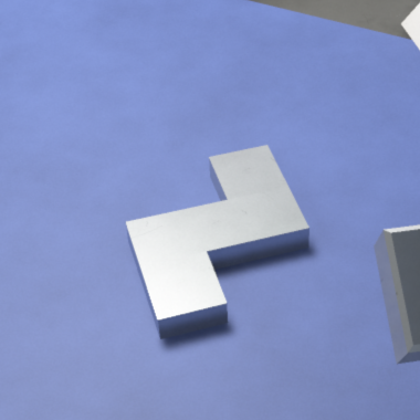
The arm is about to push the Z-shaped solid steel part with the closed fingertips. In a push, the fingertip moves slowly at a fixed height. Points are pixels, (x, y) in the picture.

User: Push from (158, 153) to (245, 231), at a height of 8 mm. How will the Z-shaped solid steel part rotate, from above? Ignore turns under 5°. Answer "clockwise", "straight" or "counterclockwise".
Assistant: clockwise
